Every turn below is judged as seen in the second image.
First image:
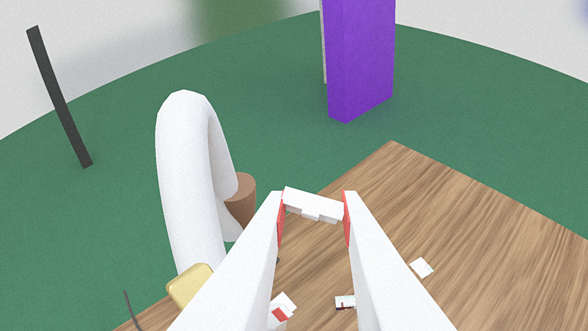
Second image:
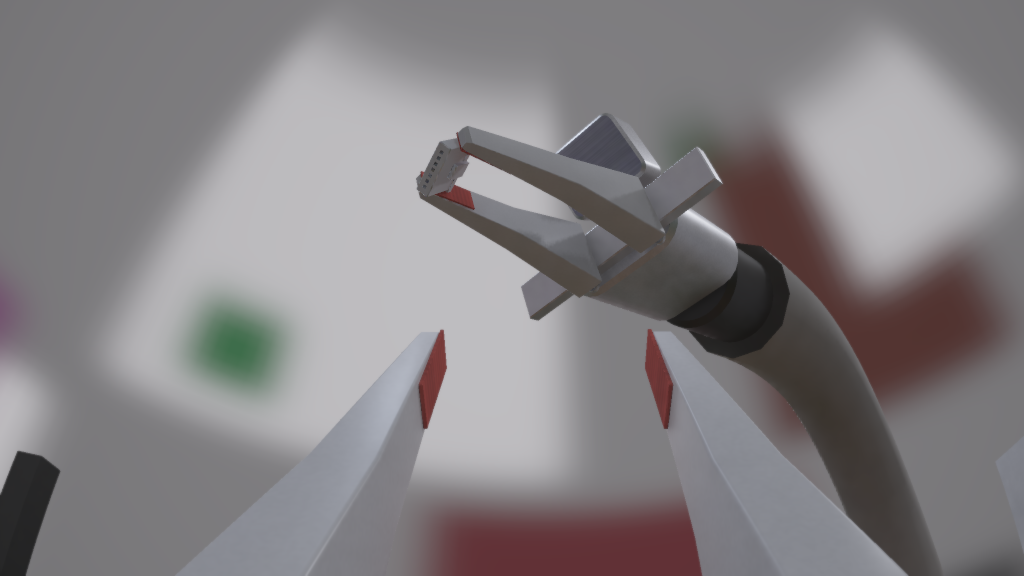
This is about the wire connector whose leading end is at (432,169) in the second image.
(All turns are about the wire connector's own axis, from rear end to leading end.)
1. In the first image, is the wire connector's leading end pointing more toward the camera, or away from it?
Away
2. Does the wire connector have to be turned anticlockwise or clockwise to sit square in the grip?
Clockwise
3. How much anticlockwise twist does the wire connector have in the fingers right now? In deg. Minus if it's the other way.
16
